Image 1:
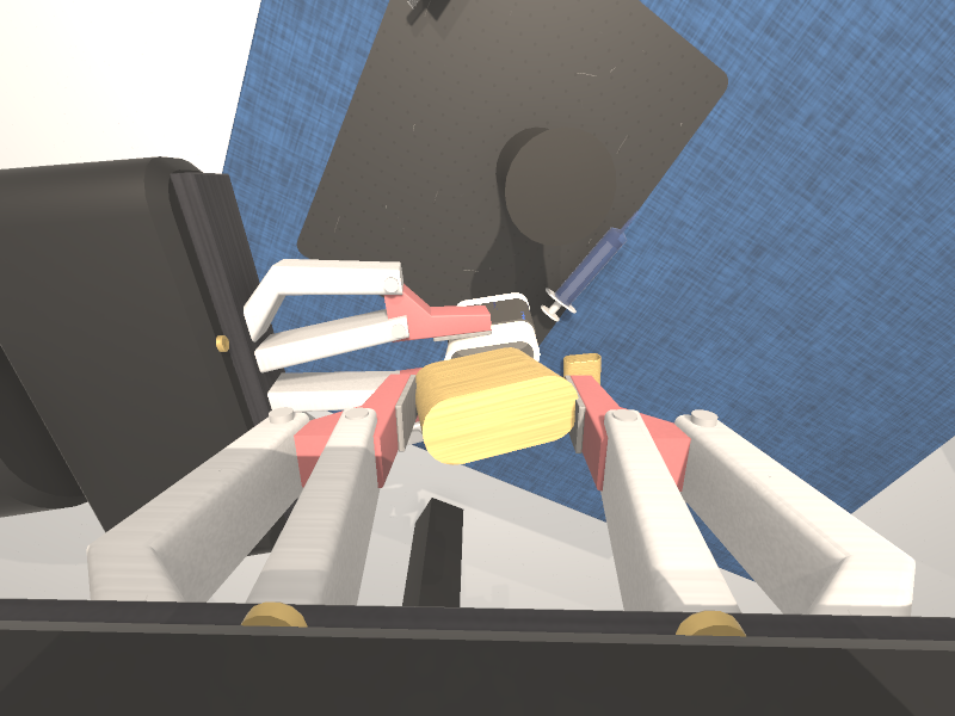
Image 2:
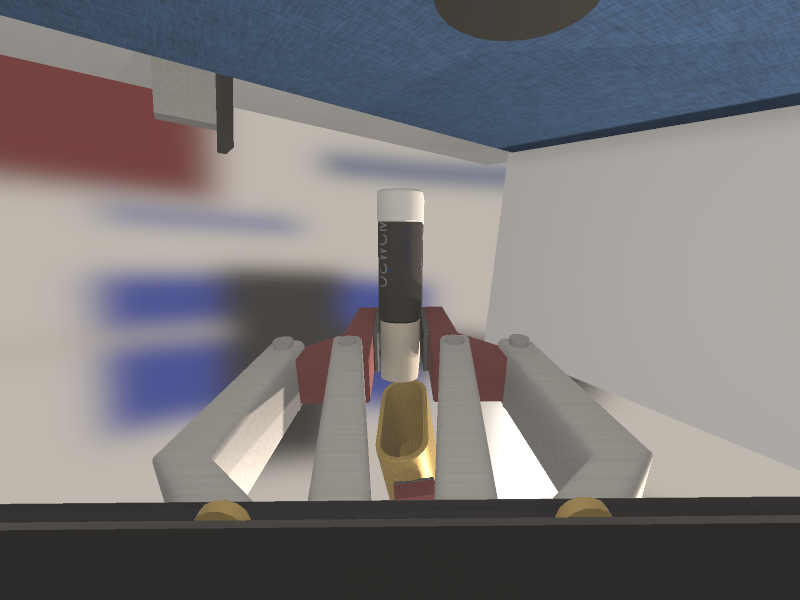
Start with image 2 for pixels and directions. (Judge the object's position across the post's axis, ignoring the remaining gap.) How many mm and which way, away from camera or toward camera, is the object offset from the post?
5.5 mm toward the camera.

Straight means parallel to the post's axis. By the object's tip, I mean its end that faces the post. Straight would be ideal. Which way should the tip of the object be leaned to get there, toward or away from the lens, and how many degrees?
Away from the lens, 15°

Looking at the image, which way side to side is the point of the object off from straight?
Left

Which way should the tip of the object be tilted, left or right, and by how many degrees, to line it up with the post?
Right, 10 degrees

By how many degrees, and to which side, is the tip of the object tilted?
10° to the left
